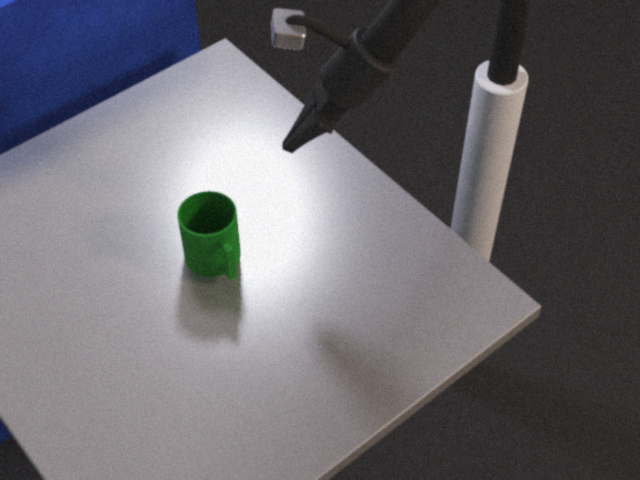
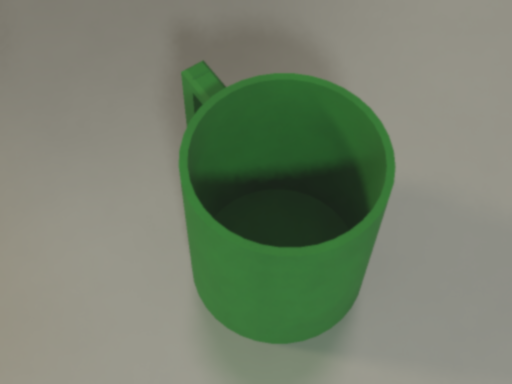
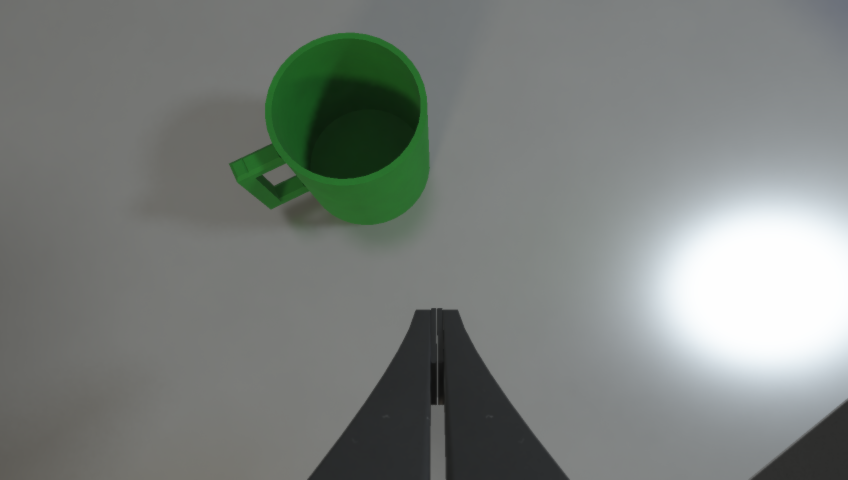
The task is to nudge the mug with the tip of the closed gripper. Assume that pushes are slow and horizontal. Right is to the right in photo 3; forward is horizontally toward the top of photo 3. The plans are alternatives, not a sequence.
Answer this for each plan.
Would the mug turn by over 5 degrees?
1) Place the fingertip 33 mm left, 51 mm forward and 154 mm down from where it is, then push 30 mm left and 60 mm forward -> Yes
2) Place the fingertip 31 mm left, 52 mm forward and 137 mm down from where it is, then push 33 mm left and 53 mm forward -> Yes
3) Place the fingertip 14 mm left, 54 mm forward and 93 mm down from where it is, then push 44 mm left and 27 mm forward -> Yes
